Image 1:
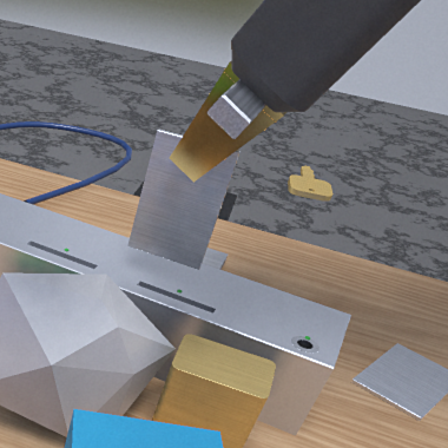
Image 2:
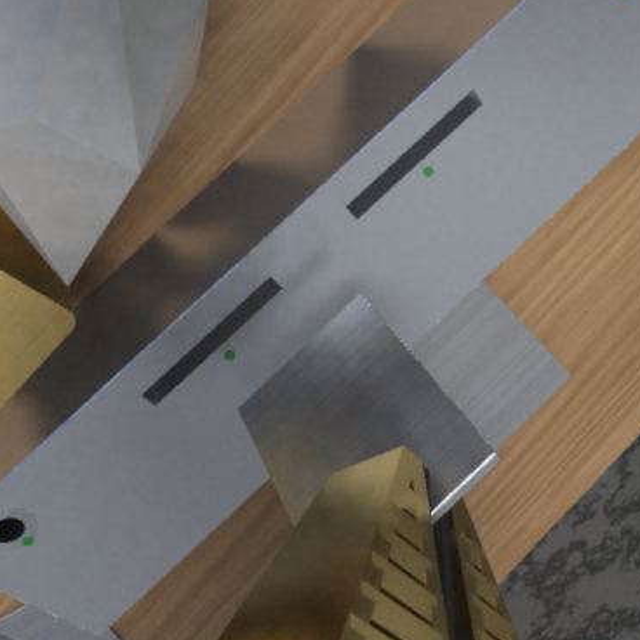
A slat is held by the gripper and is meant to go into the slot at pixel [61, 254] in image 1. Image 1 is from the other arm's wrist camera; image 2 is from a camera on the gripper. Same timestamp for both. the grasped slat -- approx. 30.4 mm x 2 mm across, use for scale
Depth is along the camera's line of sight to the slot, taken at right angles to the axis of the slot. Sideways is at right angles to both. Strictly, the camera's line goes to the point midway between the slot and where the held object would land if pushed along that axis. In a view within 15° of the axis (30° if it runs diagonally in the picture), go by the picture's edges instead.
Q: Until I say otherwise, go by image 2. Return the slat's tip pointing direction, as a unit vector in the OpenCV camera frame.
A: [-0.42, -0.42, 0.80]
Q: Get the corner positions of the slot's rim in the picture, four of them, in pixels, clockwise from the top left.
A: [345, 207], [472, 89], [483, 103], [357, 219]
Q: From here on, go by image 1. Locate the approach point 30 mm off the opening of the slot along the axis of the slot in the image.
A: [74, 187]
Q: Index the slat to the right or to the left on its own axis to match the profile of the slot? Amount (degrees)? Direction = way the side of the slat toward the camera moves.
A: 0°
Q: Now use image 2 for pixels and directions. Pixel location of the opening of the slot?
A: [414, 154]
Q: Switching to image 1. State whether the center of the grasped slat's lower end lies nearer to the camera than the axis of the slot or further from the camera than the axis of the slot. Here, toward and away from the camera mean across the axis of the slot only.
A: nearer
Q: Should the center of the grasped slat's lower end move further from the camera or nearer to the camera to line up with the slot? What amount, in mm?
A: 2.9 mm further
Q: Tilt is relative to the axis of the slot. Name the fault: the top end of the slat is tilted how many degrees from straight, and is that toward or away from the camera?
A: 2 degrees away from the camera
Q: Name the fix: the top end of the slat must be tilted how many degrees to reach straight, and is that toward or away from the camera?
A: 2 degrees toward the camera
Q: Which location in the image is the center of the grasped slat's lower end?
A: [163, 257]
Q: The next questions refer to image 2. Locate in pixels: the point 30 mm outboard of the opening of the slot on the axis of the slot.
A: [495, 216]
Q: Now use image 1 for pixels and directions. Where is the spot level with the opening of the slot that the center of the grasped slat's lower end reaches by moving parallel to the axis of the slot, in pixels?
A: [156, 278]
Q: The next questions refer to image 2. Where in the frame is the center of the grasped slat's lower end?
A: [302, 353]
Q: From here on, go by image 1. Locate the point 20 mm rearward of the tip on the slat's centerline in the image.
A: [177, 210]
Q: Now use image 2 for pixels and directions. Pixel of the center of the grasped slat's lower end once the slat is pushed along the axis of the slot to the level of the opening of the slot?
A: [286, 326]
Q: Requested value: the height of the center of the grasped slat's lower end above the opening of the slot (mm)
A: 9.9
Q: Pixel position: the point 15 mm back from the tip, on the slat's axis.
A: [332, 400]
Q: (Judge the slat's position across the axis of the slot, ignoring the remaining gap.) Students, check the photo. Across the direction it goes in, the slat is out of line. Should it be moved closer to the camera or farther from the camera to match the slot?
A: Closer
